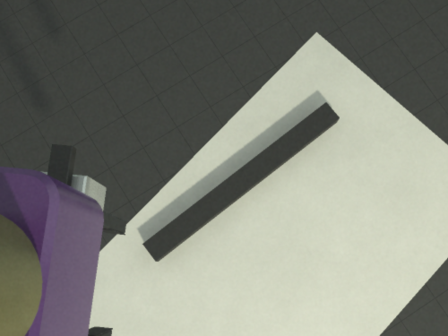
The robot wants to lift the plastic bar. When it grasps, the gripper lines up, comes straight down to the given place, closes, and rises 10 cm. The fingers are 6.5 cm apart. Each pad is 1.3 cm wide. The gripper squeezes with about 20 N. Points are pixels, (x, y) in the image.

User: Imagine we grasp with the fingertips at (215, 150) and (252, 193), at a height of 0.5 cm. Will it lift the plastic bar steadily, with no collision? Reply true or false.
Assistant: true
